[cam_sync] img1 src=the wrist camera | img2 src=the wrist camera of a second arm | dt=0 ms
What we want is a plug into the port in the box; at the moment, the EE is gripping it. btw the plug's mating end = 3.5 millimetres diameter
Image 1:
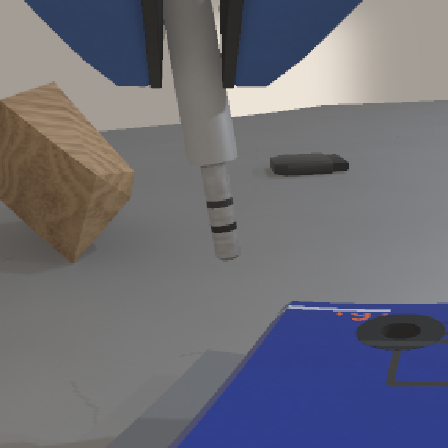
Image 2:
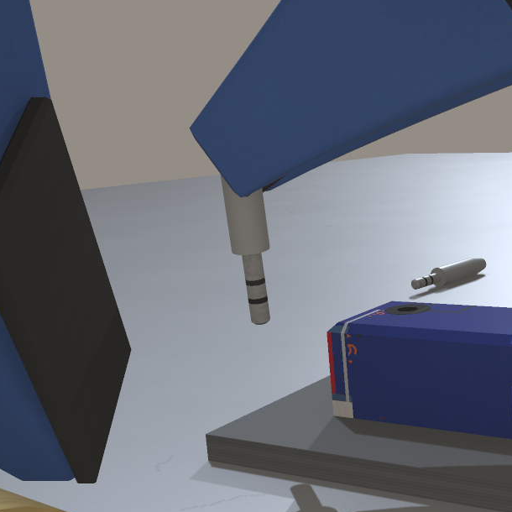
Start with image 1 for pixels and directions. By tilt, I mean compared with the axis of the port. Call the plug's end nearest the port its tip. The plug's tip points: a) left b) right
b
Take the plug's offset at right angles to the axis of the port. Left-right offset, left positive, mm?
19.9 mm
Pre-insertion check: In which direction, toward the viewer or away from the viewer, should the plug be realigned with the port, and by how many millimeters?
Toward the viewer, 22.0 mm
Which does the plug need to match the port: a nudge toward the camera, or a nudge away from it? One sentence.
It needs a nudge toward the camera.
